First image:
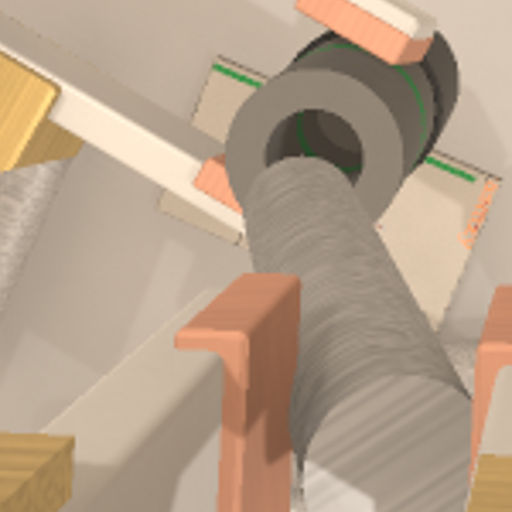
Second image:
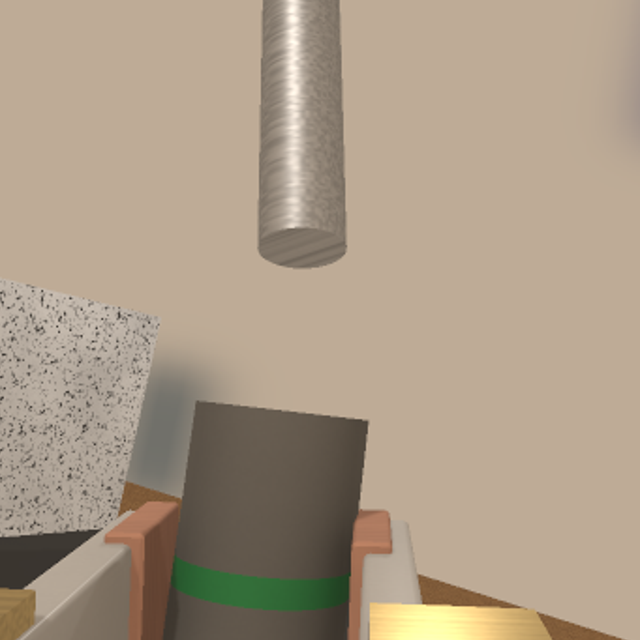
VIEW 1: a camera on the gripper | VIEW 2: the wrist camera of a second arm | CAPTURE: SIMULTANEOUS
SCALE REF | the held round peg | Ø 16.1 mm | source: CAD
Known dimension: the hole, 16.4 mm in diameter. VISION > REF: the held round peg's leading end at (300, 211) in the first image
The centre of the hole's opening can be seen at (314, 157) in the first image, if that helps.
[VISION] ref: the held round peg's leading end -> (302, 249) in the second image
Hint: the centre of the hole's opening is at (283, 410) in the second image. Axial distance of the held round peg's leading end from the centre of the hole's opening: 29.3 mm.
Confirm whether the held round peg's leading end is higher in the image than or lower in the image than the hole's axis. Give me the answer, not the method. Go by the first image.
lower

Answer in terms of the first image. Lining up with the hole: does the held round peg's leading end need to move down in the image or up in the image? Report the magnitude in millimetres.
up, 1.4 mm
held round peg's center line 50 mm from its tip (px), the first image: (341, 319)
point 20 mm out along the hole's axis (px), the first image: (287, 186)
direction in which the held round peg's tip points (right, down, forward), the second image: [0.04, 0.93, -0.37]

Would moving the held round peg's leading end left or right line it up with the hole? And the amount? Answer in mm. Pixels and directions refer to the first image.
left, 3.9 mm

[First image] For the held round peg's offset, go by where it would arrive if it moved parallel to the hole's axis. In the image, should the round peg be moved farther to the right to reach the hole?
No
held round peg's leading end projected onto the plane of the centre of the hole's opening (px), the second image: (281, 410)
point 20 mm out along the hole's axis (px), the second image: (297, 296)
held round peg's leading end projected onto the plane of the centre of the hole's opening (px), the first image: (337, 166)
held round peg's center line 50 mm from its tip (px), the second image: (301, 32)

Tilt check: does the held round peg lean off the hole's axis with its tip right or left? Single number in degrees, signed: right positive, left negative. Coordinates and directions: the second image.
7

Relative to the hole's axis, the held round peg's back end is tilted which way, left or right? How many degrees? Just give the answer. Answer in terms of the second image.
left, 7°
